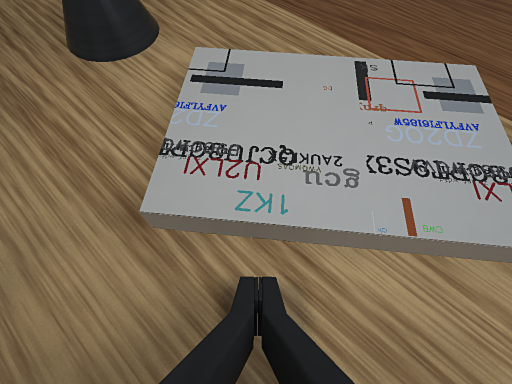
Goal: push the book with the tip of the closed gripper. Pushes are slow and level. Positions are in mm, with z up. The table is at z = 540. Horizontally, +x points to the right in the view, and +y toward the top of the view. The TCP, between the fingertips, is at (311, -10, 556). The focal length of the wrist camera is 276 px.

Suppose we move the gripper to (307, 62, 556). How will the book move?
It slides, and turns clockwise by about 20° (seen from above).

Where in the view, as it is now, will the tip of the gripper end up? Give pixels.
(250, 153)

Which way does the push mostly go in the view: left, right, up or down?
up

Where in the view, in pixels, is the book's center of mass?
(331, 137)

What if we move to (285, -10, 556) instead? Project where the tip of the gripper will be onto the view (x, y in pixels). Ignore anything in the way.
(193, 292)
